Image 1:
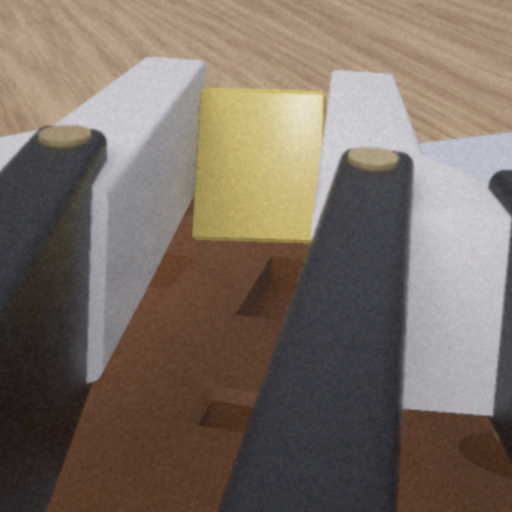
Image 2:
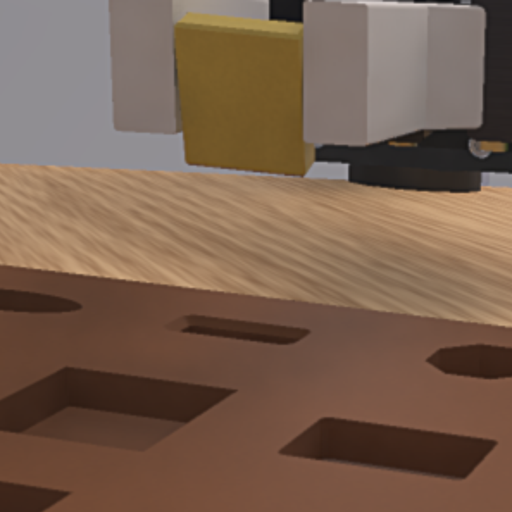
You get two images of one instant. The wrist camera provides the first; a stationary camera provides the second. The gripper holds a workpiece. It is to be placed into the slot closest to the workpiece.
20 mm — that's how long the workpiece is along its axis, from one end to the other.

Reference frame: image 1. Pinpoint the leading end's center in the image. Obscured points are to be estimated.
[258, 239]
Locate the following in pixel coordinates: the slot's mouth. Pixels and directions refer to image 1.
[268, 414]
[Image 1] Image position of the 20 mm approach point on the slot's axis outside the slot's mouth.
[276, 273]
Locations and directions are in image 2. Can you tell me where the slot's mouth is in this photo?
[237, 329]
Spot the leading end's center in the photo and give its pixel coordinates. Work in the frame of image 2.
[250, 165]
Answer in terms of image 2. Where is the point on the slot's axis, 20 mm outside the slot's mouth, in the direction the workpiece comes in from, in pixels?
[233, 194]
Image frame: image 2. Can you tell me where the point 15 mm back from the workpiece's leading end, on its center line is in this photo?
[244, 61]
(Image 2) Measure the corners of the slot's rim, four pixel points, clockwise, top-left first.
[169, 327], [190, 316], [304, 331], [285, 342]
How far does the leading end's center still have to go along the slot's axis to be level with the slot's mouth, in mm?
24 mm
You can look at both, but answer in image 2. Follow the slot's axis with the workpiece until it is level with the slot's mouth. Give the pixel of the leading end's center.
[254, 331]
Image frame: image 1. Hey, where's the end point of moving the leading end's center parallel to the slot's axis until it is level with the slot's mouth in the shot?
[249, 411]
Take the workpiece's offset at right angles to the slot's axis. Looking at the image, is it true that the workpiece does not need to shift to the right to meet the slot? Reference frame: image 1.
No
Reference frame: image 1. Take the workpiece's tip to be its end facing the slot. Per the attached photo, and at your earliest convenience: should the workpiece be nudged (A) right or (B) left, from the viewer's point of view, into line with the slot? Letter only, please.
A
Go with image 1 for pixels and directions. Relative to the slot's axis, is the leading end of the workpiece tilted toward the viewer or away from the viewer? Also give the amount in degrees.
13° toward
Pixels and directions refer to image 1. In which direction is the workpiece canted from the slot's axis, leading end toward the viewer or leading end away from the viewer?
toward
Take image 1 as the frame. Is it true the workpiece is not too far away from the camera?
No
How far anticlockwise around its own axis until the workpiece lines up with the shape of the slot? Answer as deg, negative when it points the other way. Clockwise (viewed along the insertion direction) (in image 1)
-8
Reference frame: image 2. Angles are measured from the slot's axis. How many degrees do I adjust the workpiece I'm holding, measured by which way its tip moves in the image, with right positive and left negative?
-2°
